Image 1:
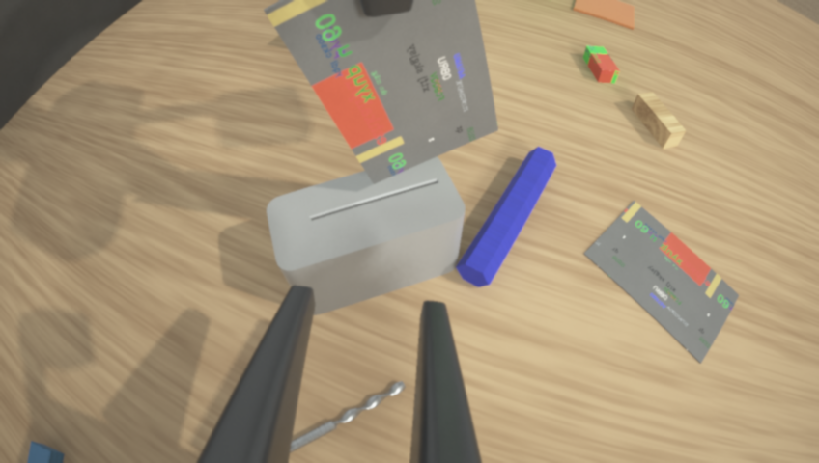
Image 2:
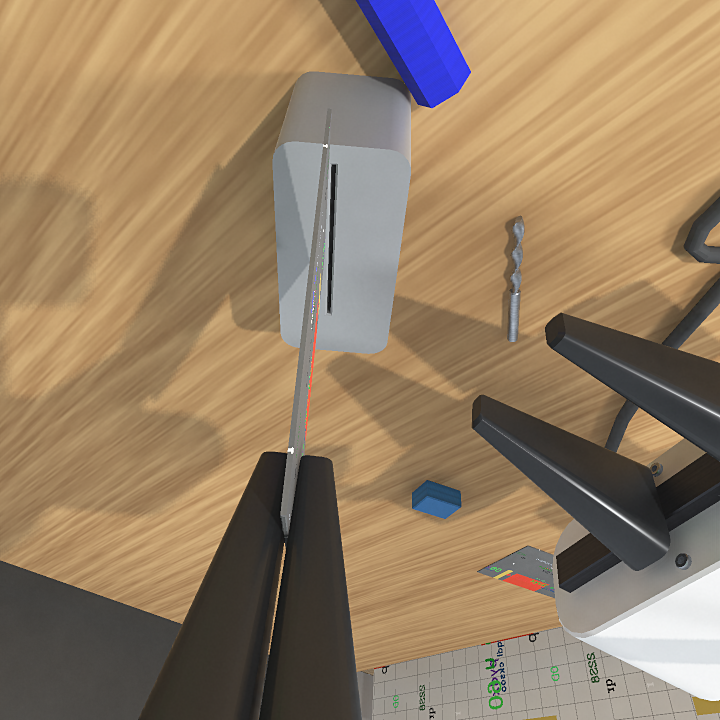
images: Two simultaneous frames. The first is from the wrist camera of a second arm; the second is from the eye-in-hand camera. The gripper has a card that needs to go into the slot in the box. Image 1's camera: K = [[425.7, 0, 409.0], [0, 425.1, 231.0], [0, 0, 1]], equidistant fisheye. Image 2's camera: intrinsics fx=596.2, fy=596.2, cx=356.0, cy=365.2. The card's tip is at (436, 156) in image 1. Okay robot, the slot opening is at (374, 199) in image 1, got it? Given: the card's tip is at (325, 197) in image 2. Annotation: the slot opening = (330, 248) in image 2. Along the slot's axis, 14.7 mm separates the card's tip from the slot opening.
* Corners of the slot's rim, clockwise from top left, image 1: (313, 216), (434, 180), (435, 182), (313, 218)
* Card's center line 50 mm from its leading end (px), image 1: (400, 62)
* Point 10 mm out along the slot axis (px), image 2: (327, 269)
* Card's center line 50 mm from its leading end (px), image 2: (306, 375)
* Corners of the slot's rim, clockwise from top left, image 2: (331, 168), (335, 169), (330, 312), (326, 312)
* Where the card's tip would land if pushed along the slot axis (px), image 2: (330, 167)
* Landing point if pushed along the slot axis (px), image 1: (435, 180)
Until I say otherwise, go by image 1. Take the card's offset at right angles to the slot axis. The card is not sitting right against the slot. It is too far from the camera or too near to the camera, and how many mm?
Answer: Too far from the camera, by 8.7 mm.
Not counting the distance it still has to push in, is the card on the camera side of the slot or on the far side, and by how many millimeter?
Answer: On the far side, 8.7 mm.
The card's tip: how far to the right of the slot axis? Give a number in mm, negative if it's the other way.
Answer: +25.2
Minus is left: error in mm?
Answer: 25.2 mm
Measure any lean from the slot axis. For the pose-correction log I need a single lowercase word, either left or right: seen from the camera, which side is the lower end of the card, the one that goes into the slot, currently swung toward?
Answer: right
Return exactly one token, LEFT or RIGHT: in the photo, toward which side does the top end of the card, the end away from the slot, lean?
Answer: LEFT
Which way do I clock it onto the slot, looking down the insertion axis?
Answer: Counterclockwise
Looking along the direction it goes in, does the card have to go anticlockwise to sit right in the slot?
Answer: Yes
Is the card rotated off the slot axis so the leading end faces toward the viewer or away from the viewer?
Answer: Away
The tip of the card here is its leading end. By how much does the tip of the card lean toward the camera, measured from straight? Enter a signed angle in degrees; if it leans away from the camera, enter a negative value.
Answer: -5.6°
